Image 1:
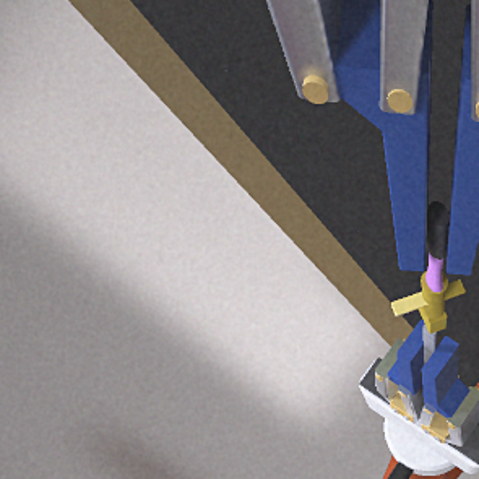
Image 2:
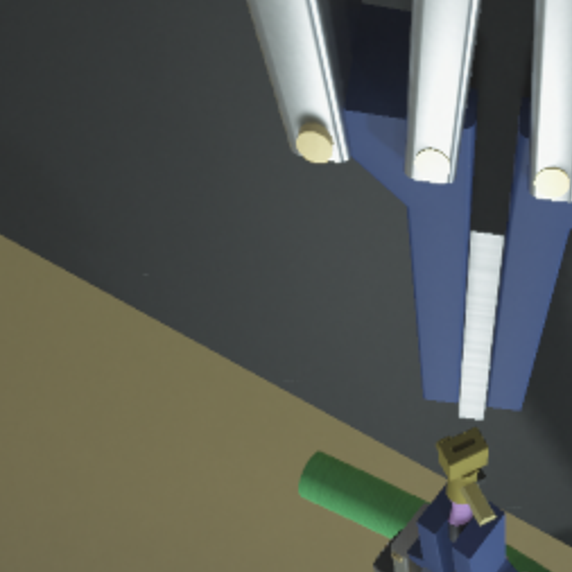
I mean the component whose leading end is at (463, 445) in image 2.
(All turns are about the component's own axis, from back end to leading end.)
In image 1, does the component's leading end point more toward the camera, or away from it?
away
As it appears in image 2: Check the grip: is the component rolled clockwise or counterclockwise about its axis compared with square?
clockwise
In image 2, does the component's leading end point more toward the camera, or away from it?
toward
